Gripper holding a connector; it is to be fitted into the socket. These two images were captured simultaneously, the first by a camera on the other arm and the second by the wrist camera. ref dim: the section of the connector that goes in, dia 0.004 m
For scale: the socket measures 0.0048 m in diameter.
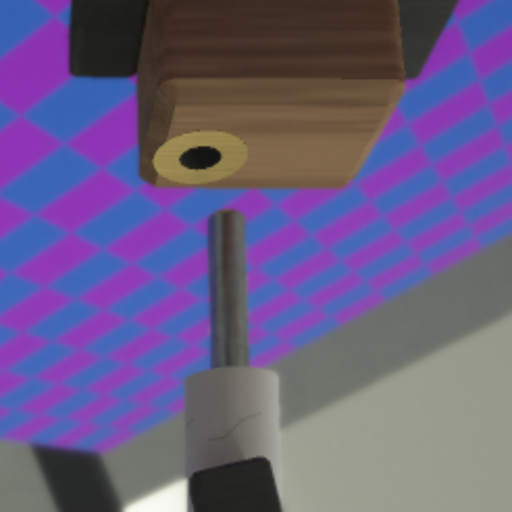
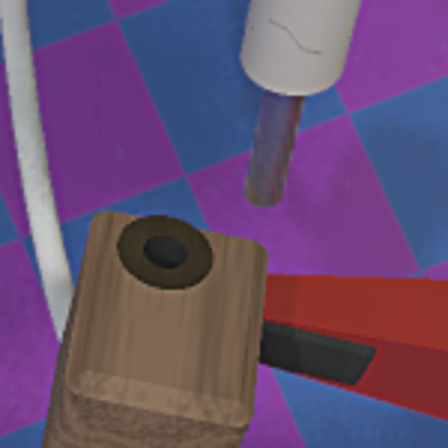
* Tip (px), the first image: (225, 214)
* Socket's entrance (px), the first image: (200, 157)
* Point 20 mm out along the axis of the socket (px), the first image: (206, 317)
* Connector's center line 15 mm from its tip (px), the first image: (229, 351)
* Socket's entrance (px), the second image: (165, 252)
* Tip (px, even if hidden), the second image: (262, 197)
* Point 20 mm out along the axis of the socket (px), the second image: (208, 115)
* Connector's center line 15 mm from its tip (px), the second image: (286, 84)
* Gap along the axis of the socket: 12 mm
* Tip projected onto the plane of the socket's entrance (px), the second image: (233, 272)
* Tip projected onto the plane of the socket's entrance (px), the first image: (221, 117)
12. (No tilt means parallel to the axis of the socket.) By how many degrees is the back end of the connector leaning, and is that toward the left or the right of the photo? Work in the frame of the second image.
6°, toward the left.
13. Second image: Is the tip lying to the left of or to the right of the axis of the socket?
Right
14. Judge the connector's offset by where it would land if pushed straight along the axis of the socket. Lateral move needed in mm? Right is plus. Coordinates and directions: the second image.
-8 mm
